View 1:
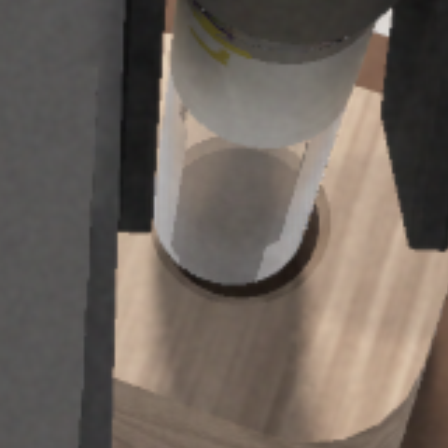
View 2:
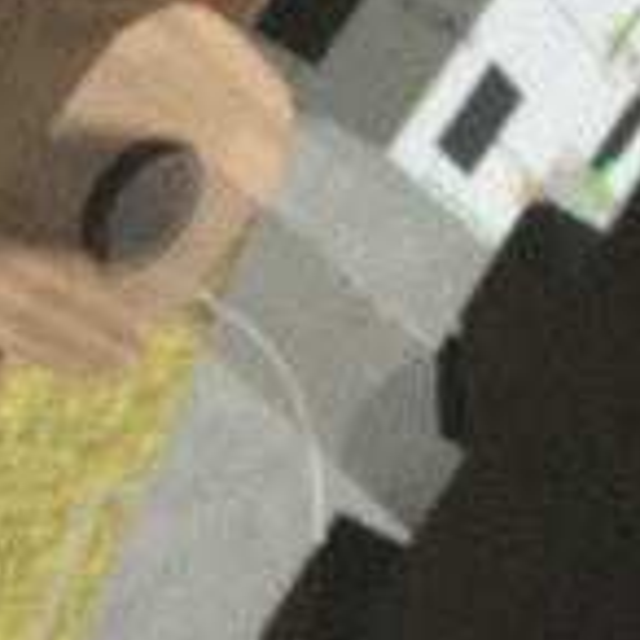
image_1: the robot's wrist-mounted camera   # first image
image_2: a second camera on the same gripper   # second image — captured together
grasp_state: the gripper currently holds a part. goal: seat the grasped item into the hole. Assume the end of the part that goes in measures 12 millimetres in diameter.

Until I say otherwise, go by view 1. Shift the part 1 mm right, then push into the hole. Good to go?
Not yet. Swing the part's tail end 5 deg left, pivoting on its tip. Then make that move, and push it straight in.
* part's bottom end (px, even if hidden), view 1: [228, 214]
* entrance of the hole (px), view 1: [239, 218]
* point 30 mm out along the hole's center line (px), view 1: [237, 67]
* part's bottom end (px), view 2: [156, 208]
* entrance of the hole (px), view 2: [142, 207]
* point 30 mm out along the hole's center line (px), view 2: [389, 383]
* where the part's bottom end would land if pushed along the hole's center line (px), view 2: [142, 198]
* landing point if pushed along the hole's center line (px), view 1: [228, 223]
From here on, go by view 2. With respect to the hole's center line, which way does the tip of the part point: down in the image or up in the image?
up
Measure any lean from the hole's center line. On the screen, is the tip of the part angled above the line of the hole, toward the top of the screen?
Yes
